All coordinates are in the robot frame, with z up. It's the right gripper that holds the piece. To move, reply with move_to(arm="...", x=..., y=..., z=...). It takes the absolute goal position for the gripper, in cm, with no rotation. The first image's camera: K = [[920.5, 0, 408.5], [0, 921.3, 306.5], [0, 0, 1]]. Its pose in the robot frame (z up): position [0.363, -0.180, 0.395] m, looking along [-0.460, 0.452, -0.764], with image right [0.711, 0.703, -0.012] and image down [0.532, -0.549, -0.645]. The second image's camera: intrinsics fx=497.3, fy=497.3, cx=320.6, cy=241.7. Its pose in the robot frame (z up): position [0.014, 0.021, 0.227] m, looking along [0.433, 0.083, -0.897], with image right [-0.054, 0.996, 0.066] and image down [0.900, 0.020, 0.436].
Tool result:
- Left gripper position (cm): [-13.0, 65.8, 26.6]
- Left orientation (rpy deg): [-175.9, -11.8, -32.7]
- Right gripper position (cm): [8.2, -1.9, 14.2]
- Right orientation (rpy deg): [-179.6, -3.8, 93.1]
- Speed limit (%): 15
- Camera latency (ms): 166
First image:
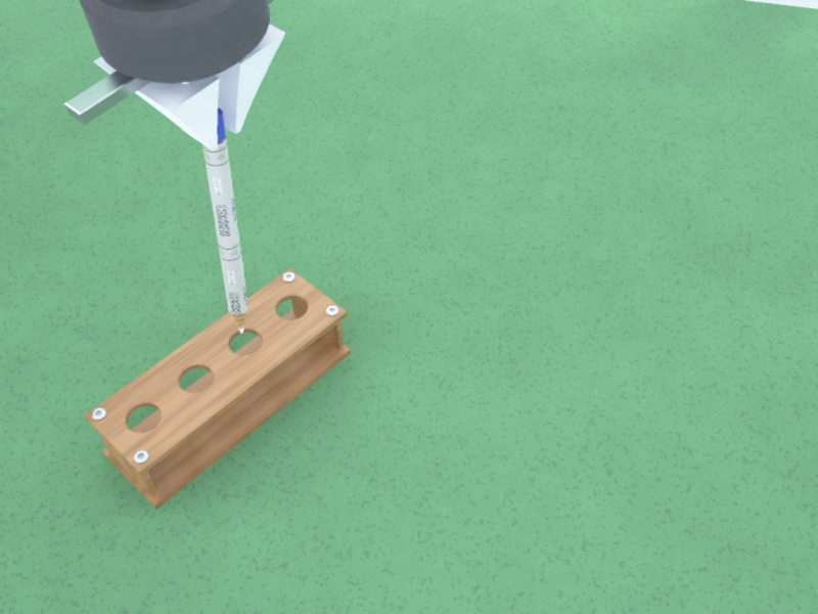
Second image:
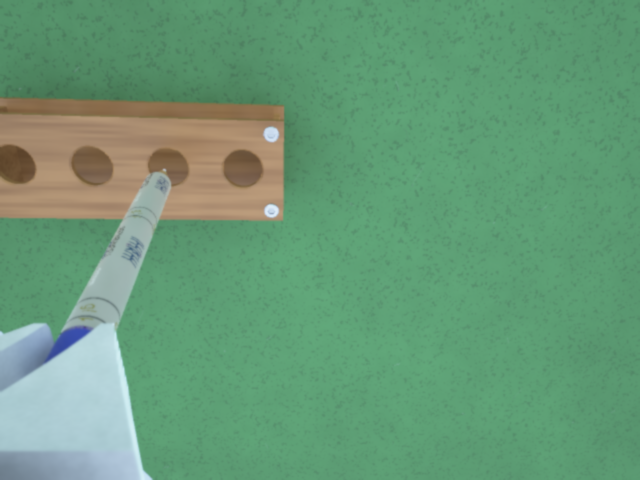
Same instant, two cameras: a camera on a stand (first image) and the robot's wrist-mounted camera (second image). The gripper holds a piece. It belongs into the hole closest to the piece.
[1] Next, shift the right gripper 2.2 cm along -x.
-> move_to(arm="right", x=6.0, y=-1.9, z=14.2)
